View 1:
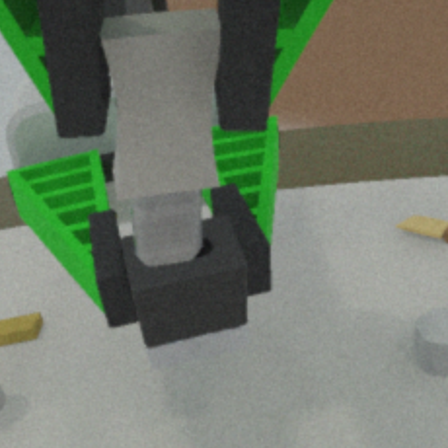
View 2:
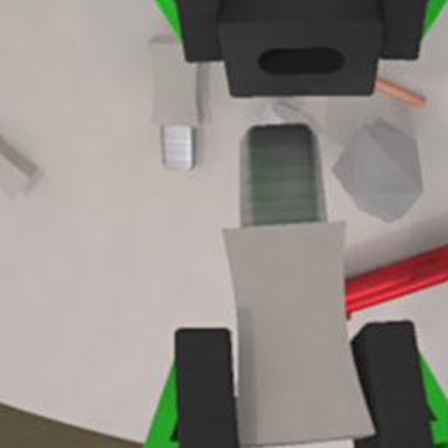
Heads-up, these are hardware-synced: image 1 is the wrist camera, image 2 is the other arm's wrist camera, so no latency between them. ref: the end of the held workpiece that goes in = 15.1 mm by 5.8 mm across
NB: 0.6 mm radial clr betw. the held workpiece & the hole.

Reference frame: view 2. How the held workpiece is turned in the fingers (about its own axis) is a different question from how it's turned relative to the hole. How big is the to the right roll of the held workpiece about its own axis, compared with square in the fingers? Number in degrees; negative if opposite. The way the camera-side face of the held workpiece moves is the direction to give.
-9
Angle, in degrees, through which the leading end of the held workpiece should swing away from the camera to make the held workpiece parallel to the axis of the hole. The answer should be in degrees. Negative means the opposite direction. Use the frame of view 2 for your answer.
1
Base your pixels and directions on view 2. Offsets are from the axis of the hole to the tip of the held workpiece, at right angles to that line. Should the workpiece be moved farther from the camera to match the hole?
No
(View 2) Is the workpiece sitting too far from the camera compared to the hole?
Yes
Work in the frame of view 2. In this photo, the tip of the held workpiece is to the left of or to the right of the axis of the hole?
left
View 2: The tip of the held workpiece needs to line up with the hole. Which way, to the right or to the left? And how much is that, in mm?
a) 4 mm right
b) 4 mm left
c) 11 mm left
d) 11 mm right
a
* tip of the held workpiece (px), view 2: (278, 131)
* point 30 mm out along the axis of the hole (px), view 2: (299, 199)
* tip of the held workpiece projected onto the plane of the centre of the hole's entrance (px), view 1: (172, 282)
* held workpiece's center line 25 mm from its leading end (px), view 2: (285, 251)
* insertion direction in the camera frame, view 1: [0.01, 0.59, 0.80]
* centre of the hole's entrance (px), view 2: (301, 61)
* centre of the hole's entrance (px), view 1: (181, 250)
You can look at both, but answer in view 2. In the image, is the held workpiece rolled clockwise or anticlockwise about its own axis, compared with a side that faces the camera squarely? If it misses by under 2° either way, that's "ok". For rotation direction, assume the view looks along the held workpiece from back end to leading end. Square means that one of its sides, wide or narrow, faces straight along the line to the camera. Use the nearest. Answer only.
ok
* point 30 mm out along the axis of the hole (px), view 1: (170, 153)
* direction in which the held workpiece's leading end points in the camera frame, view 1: [-0.06, 0.60, 0.80]
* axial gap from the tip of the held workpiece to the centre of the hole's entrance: 9 mm
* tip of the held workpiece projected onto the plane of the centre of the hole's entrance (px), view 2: (280, 96)
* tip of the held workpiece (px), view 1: (168, 255)
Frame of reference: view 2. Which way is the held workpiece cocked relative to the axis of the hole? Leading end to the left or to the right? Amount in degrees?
4° left
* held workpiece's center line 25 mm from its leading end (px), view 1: (164, 167)
